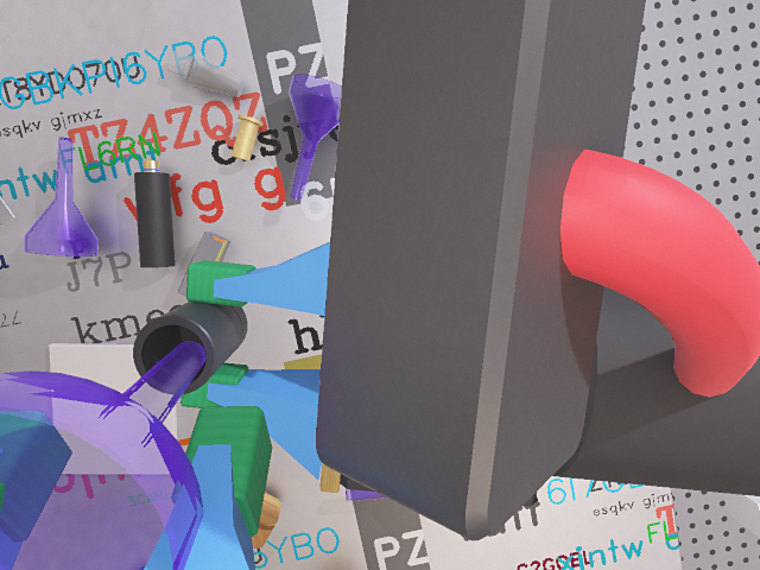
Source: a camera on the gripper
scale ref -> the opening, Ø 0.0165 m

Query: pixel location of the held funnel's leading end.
(190, 355)

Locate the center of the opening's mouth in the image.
(173, 356)

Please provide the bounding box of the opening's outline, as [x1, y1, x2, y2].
[141, 325, 206, 386]

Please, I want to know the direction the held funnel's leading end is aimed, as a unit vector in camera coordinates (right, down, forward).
[-0.07, -0.20, 0.98]

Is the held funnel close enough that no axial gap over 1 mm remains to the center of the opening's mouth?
Yes

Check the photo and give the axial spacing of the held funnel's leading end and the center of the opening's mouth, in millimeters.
0.4 mm

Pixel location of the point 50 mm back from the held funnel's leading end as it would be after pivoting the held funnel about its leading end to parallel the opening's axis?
(79, 446)

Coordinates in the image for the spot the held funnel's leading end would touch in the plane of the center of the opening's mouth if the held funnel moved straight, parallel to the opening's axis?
(190, 355)

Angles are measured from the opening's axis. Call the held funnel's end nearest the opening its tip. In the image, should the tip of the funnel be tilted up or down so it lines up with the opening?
down

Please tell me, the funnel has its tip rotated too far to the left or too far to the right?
Too far to the left.
